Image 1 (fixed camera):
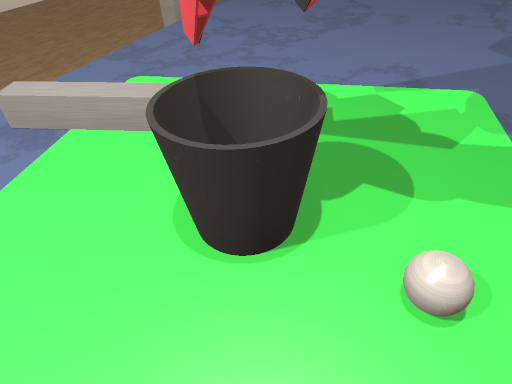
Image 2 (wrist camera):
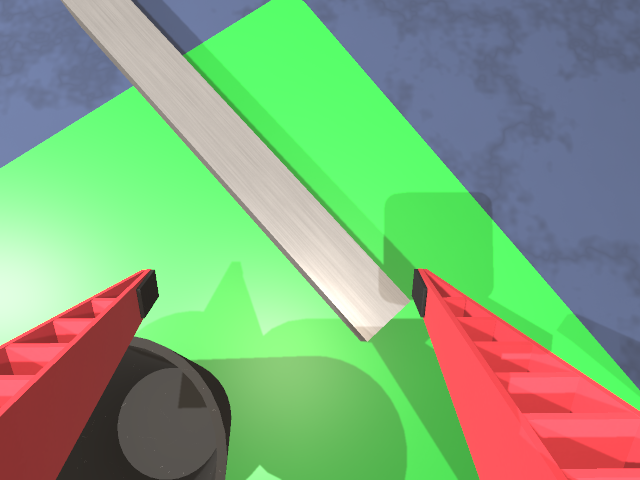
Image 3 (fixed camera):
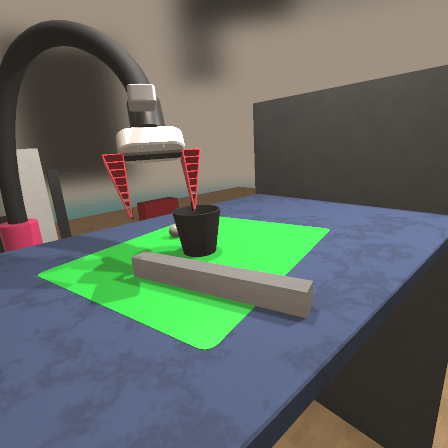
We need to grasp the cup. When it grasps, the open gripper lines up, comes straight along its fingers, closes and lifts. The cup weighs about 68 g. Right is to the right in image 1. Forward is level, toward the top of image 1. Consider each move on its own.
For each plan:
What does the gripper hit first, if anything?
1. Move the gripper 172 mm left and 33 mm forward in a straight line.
Nothing
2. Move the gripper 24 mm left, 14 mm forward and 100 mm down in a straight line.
The cup
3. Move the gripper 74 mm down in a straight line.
The cup
